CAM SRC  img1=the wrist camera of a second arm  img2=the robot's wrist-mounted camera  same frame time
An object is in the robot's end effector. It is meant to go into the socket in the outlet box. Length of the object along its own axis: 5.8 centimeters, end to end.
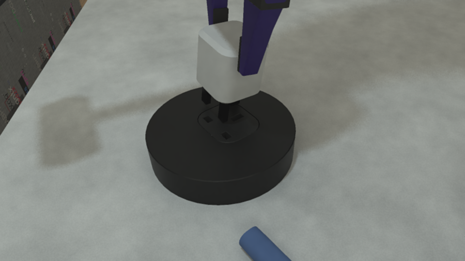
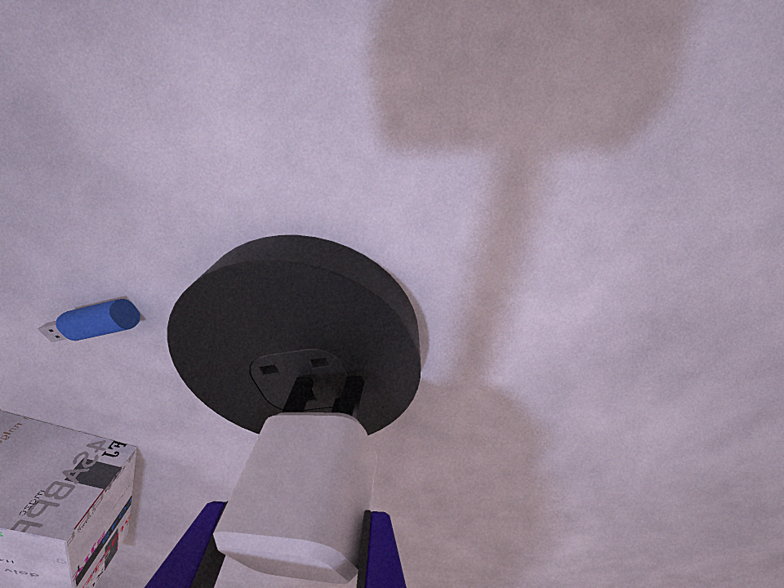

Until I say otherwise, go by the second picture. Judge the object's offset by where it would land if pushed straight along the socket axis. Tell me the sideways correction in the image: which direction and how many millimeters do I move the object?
Left, 15 mm

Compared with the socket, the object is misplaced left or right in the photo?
Right

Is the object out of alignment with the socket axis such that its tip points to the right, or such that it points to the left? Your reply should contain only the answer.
right

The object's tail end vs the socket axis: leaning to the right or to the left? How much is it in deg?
3 degrees left

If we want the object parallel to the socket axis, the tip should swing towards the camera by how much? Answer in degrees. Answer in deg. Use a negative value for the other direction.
-8

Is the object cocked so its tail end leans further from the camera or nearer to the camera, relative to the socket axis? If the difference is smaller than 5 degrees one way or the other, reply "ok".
further

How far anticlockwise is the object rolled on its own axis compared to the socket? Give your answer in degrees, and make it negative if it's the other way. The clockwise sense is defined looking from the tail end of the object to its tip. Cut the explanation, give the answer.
-1
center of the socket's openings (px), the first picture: (228, 121)
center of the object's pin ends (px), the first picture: (225, 106)
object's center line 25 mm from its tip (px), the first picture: (228, 78)
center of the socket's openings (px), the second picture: (302, 382)
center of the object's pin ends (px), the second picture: (337, 392)
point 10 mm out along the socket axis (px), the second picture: (295, 402)
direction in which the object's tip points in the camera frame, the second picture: [0.13, -0.62, 0.77]
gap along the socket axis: 0.1 cm
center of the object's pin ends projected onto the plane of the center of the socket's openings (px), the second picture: (338, 390)
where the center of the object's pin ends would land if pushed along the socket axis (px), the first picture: (225, 108)

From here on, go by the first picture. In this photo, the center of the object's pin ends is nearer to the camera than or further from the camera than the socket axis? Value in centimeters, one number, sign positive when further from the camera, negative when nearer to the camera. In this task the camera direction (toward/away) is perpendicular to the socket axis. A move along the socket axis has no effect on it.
1.5

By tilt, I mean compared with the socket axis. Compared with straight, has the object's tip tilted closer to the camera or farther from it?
Farther from the camera.

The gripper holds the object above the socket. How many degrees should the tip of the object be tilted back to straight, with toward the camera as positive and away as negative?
+3°
